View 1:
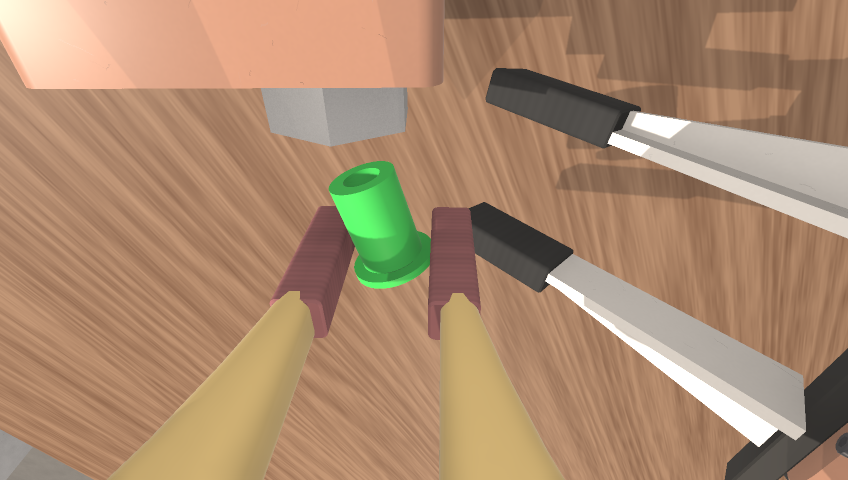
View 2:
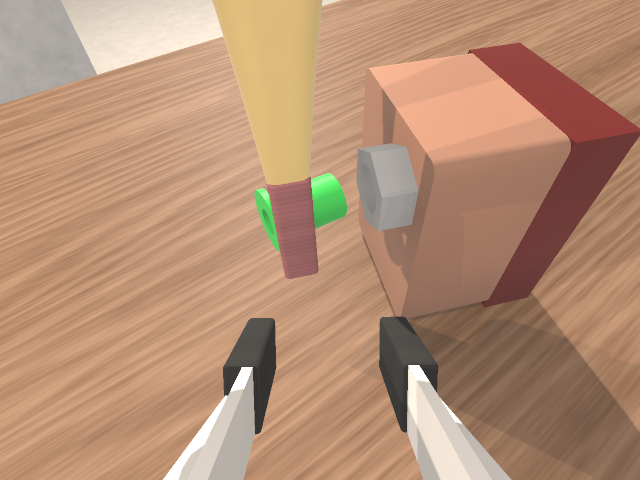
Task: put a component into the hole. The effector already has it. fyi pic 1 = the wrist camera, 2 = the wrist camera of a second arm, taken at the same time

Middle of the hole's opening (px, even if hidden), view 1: [344, 119]
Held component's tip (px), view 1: [361, 177]
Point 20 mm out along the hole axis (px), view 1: [354, 200]
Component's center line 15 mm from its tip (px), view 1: [382, 229]
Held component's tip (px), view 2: [335, 195]
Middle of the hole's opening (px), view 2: [367, 189]
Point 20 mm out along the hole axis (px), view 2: [312, 199]
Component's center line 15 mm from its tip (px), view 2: [295, 211]
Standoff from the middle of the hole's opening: 0.0126 m
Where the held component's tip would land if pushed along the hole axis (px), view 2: [370, 189]
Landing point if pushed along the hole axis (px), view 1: [355, 123]
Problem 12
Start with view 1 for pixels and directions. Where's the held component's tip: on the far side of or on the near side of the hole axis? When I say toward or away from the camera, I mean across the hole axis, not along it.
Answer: Near side
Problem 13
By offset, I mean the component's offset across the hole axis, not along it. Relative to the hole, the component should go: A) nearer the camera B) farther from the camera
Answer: B
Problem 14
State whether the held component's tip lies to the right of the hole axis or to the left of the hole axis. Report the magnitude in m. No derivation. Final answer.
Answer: Right, 0.0022 m
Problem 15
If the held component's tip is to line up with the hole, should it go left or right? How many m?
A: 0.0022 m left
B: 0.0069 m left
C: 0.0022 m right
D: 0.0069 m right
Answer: A
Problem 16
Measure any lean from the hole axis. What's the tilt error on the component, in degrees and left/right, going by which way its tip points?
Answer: 15° left
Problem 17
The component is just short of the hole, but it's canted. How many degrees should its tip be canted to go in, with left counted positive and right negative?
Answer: -15°
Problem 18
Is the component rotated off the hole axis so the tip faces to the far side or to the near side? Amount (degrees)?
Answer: Far side, 4°
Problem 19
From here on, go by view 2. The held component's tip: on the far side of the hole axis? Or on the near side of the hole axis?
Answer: Near side
